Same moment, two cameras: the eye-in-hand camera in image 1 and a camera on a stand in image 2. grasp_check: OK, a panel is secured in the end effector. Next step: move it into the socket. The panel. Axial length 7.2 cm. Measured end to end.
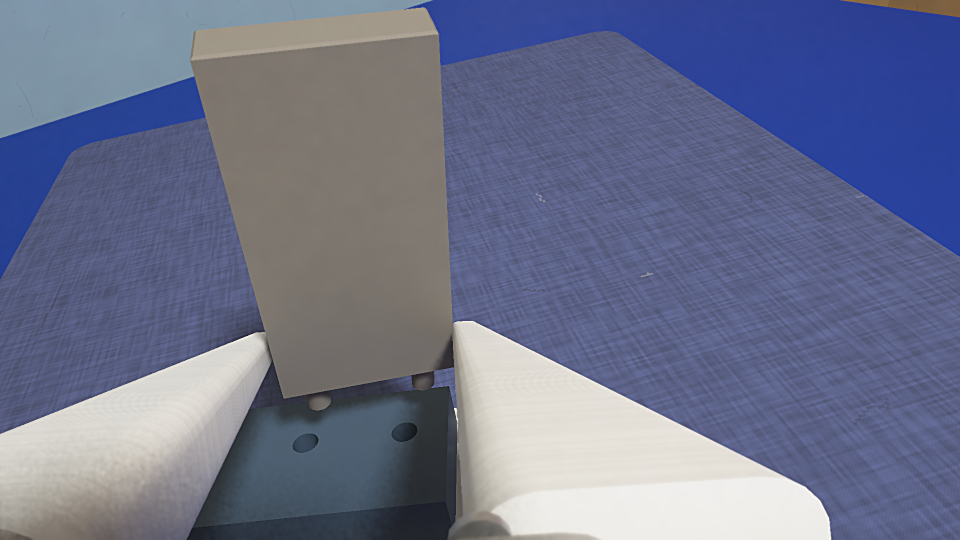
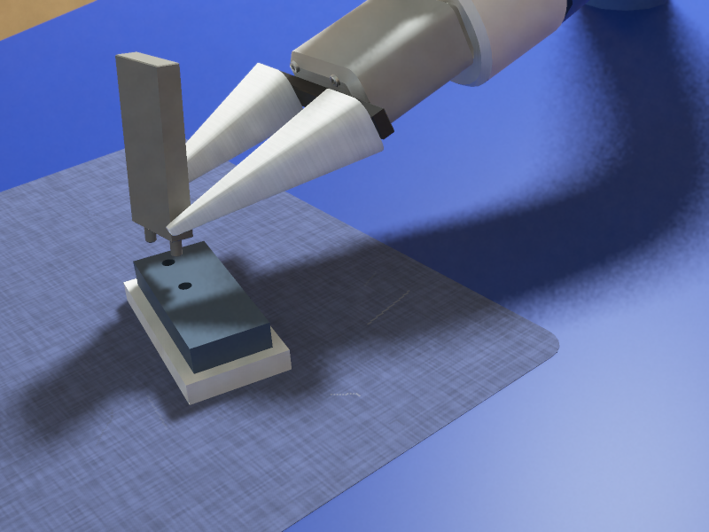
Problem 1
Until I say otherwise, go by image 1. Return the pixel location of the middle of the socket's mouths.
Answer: [354, 437]
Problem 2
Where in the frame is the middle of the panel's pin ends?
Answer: [372, 393]
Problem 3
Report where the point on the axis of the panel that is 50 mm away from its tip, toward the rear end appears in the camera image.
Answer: [337, 175]
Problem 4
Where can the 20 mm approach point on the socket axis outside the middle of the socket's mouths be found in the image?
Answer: [329, 361]
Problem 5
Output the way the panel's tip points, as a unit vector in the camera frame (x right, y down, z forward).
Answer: [0.01, 0.76, 0.65]
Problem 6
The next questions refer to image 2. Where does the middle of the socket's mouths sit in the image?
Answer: [176, 274]
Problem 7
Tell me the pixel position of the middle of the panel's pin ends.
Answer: [163, 248]
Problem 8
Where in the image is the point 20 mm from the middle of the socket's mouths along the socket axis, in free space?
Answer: [168, 228]
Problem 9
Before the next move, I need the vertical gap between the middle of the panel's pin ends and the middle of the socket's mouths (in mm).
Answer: 9 mm
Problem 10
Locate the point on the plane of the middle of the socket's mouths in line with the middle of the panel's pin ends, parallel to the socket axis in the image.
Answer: [167, 269]
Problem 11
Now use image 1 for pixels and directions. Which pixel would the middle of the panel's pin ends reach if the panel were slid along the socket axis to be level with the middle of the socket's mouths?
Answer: [382, 427]
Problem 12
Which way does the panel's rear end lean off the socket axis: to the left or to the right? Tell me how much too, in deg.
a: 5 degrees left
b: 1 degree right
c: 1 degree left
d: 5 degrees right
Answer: d
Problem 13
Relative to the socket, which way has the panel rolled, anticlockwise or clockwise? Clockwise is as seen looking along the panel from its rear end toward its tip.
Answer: anticlockwise
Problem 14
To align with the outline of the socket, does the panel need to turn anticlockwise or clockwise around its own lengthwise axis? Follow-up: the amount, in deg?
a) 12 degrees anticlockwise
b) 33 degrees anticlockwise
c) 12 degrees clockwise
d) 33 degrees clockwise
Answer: c
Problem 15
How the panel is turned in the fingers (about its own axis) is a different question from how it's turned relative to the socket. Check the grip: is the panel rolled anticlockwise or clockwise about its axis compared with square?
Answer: anticlockwise
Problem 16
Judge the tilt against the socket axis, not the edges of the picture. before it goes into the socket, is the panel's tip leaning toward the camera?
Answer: no
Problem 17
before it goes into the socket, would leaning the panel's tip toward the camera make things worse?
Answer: no
